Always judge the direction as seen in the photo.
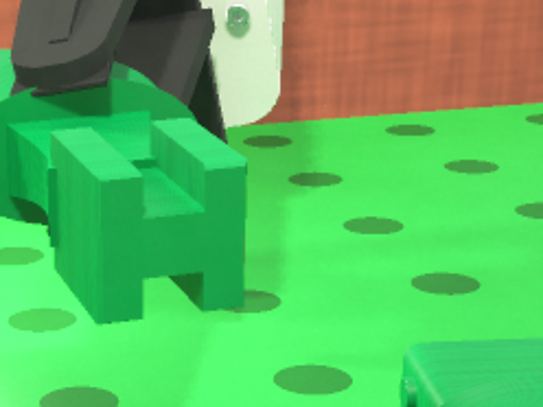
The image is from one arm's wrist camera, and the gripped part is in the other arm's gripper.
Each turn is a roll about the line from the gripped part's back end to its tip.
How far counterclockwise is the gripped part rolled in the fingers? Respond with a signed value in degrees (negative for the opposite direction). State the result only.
-14
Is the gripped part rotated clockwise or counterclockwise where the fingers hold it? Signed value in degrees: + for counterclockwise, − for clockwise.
-14
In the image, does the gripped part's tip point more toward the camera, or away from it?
toward
